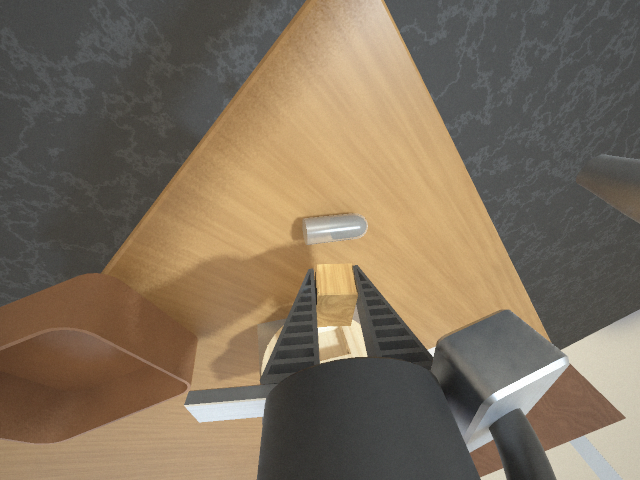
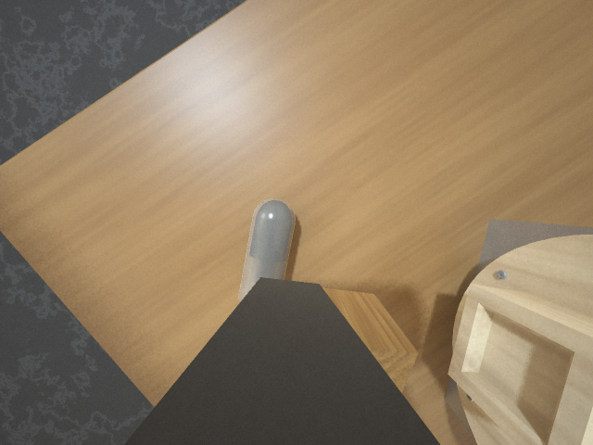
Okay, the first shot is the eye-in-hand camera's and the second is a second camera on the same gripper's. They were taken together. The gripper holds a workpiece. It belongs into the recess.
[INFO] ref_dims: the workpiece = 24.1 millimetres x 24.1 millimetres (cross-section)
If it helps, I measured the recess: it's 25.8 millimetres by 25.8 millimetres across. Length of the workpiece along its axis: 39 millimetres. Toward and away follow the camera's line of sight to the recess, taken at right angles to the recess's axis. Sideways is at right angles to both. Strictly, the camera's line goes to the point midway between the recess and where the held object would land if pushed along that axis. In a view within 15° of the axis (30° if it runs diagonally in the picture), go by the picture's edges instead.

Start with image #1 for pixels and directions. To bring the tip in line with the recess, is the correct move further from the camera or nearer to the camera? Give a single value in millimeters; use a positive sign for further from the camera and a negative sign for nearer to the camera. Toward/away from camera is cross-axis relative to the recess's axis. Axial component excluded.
0.9

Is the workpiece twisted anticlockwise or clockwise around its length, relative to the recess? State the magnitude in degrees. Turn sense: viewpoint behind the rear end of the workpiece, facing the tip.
Clockwise, 10 deg

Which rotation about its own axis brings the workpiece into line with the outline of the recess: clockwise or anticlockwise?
Anticlockwise

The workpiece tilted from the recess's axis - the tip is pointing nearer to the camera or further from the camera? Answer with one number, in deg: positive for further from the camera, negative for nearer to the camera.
4

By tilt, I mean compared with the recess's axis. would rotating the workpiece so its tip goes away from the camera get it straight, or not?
no
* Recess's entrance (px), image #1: (329, 341)
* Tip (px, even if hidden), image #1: (331, 311)
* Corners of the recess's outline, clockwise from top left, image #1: (311, 330), (339, 324), (349, 352), (318, 360)
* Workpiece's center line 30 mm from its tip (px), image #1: (334, 286)
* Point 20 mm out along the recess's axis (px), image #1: (330, 327)
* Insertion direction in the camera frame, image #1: [-0.02, 0.79, 0.62]
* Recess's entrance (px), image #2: (506, 363)
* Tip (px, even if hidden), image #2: (383, 351)
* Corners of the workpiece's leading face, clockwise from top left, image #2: (377, 298), (418, 352), (390, 419), (359, 351)
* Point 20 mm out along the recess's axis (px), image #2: (448, 356)
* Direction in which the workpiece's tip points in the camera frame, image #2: [0.97, 0.16, 0.16]
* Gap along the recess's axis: 42.0 mm
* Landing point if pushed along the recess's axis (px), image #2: (508, 367)
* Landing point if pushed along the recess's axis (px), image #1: (329, 342)

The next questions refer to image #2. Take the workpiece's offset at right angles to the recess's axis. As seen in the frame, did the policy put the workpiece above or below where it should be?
Below

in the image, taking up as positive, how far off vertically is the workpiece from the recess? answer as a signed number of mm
-0.9 mm
